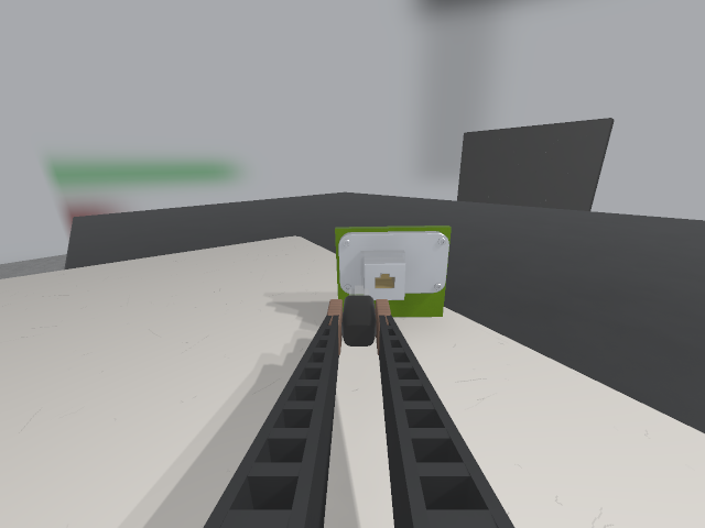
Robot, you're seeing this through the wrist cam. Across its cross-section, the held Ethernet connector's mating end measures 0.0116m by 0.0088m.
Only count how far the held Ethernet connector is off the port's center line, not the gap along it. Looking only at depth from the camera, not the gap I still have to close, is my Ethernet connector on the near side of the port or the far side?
It's on the far side.
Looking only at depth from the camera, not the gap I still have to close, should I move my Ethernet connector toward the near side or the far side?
Toward the near side.
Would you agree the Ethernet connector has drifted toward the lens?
No
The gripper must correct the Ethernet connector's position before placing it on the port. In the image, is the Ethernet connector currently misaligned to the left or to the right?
To the left
